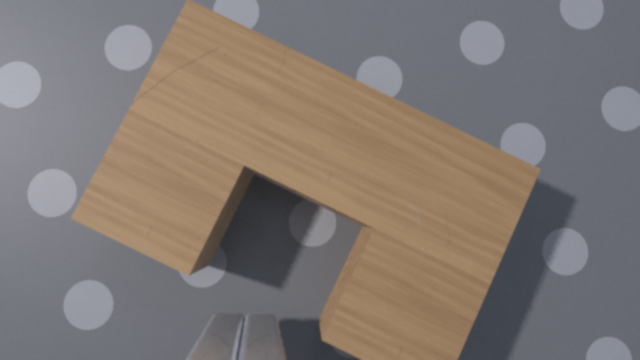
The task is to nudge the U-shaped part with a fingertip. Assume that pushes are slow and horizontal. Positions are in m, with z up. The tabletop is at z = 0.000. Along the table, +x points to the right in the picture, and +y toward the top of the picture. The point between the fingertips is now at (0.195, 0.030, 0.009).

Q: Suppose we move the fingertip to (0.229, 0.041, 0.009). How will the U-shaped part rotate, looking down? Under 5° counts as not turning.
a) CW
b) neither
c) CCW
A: c
